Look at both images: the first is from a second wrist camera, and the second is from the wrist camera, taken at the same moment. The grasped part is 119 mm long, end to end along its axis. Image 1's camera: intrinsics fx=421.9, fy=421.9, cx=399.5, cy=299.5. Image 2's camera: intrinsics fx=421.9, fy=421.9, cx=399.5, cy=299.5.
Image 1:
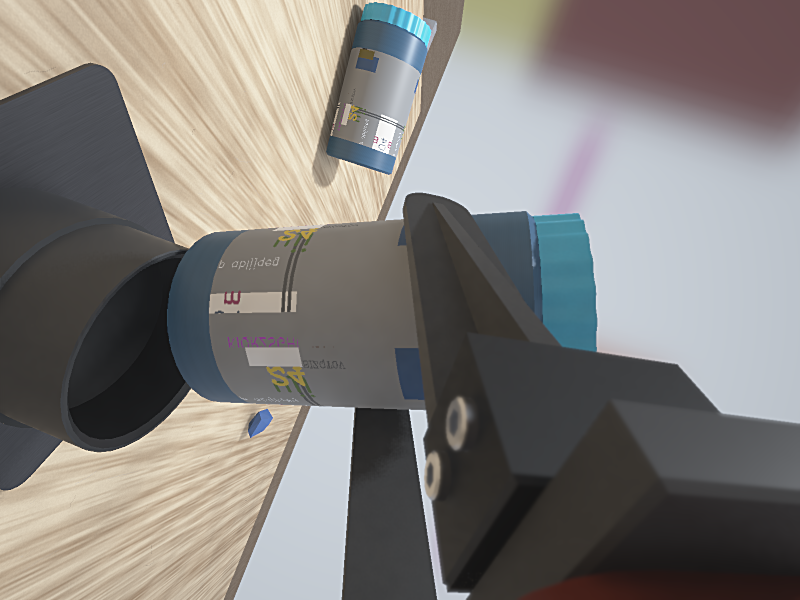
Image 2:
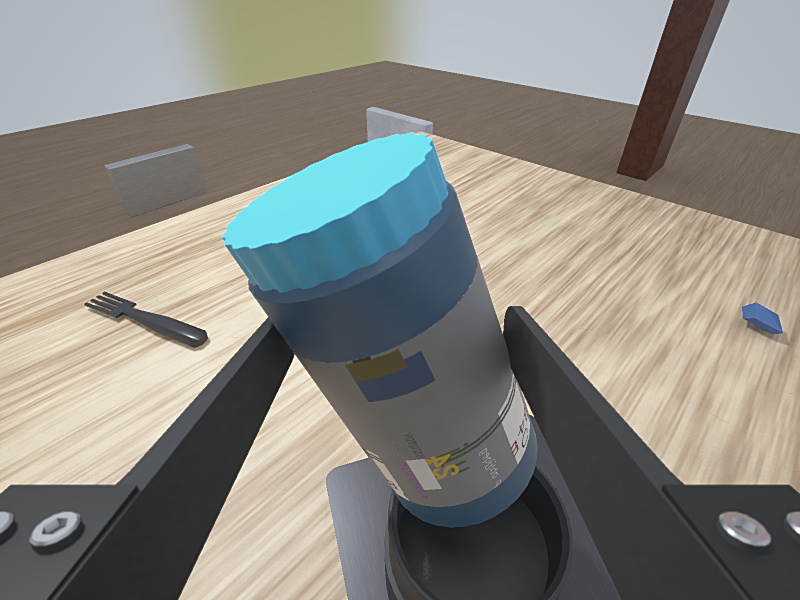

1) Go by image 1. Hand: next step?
Tilt the grasped part's rear end 18° toward the bottom of the picture and 13° further from the camera, pivoting on its leading end. Shift the grasped part 18.3 mm toward the bottom of the picture and 10.1 mm nearer to the camera. Then slide it straight in.
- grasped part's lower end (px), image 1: [226, 316]
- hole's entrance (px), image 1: [160, 349]
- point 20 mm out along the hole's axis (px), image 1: [214, 370]
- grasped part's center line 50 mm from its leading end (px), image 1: [357, 314]
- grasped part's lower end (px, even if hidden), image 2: [460, 452]
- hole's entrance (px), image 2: [478, 515]
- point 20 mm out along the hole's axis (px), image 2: [485, 489]
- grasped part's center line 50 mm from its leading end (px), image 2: [418, 367]
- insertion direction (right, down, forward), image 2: [0.00, 0.78, 0.63]
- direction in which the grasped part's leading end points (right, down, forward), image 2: [0.37, 0.77, 0.53]
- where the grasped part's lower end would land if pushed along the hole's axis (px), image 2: [458, 466]
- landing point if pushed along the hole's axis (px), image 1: [200, 306]
